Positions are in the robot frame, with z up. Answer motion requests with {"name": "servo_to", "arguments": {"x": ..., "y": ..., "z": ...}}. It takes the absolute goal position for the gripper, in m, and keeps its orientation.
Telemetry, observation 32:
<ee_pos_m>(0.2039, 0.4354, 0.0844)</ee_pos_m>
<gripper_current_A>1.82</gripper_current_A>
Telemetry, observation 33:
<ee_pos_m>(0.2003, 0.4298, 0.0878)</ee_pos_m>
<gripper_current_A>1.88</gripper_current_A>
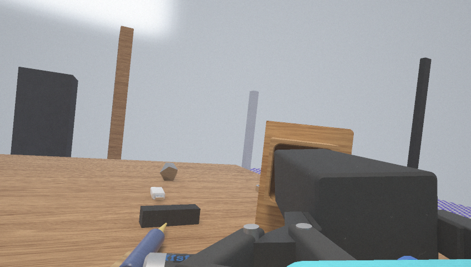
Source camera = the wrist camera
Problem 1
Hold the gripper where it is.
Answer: {"name": "servo_to", "arguments": {"x": 0.2003, "y": 0.4298, "z": 0.0878}}

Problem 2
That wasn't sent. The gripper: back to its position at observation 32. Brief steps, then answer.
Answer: Now at (0.2003, 0.4298, 0.0878)
Move by (0.0036, 0.0056, -0.0034)
x: 0.2003 + 0.0036 = 0.2039
y: 0.4298 + 0.0056 = 0.4354
z: 0.0878 - 0.0034 = 0.0844
Answer: {"name": "servo_to", "arguments": {"x": 0.2039, "y": 0.4354, "z": 0.0844}}
